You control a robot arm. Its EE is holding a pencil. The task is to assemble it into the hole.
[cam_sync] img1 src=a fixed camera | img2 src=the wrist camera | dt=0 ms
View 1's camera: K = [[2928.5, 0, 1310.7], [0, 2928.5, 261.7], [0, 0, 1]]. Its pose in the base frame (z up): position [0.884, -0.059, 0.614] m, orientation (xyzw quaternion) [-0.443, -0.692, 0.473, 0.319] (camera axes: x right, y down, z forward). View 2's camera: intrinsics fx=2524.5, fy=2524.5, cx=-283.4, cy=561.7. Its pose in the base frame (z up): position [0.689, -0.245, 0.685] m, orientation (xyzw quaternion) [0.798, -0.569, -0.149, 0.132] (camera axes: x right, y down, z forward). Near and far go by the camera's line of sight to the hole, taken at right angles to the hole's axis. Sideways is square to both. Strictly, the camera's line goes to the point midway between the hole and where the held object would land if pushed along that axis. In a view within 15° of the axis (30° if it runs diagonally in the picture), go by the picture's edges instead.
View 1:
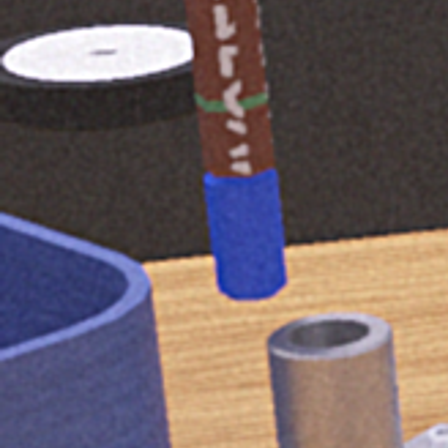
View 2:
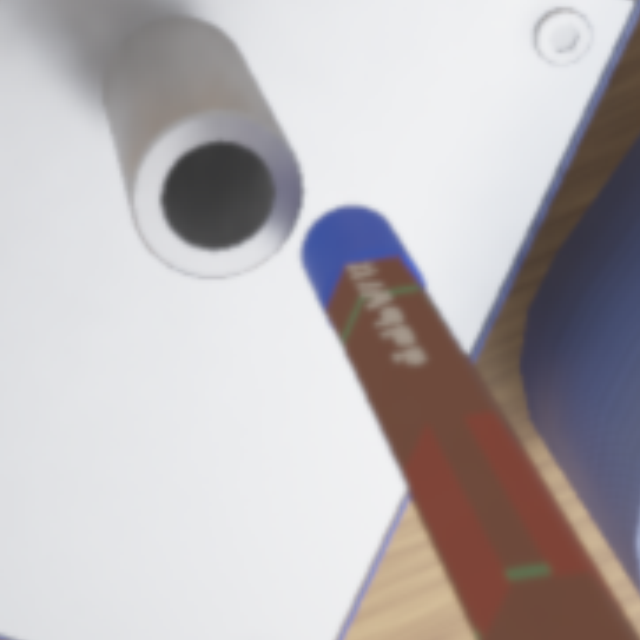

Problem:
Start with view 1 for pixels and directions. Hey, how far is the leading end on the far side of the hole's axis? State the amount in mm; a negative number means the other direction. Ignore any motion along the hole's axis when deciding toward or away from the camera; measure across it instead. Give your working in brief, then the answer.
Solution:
View 1: leading end at [253, 293], hole at [329, 333]
View 2: leading end at [347, 248], hole at [217, 196]
Let g be the gap along the axis, d the offset away from view 1's camera, and s the offset to the right in view 1
s ≈ -7.6 mm
In view 1 it looks 5.4 mm out along the axis: 0.93 g + 0.36 d = 5.4
In view 2 it looks 7.4 mm out along the axis: 0.26 g + 0.96 d + 0.03 s = 7.4
Solving: g = 3.1 mm, d = 7.1 mm
Answer: 7.1

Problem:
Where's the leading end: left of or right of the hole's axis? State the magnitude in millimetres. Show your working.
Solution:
Leading end at [253, 293], hole at [329, 333]
Gap along the axis ≈ 3.1 mm
Pushed straight in, it lands at [256, 318]
Its miss has a component of 71.0 px left
Scale that way ≈ 9.4 px/mm
Offset = 71.0 / 9.4 = 7.6 mm
Answer: 7.6 mm left
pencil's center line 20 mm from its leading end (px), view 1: [234, 124]
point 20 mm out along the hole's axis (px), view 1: [312, 164]
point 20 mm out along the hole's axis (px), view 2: [244, 266]
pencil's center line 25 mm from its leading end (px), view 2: [400, 345]
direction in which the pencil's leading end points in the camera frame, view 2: [0.09, -0.38, 0.92]
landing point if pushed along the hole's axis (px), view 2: [341, 237]

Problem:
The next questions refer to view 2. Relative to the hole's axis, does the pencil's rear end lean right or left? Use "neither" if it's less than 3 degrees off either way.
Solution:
neither
